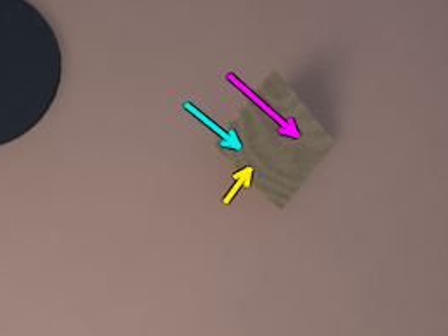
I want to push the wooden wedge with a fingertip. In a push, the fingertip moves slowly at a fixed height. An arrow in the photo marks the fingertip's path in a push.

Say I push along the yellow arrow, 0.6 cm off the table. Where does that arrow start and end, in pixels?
From (225, 201) to (249, 169)

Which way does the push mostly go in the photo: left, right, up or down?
up

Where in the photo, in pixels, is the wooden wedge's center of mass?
(267, 138)

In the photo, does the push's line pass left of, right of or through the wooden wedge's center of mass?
Through it

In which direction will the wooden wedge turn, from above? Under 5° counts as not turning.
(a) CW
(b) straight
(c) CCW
b
